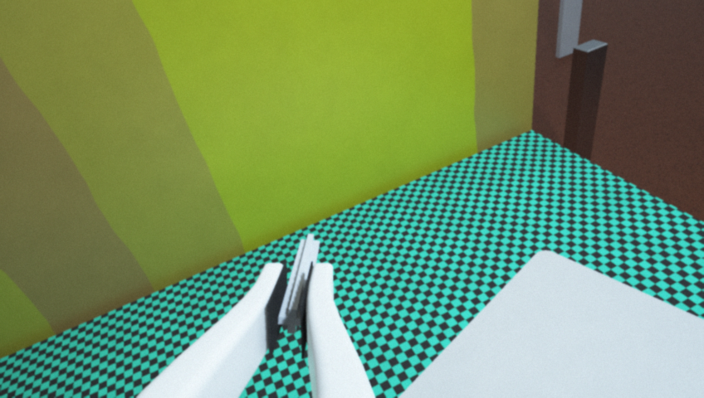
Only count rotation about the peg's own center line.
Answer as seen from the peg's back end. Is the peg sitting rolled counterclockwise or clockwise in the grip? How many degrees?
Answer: Clockwise, 6°

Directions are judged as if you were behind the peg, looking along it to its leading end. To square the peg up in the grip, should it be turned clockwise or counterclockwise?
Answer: Counterclockwise
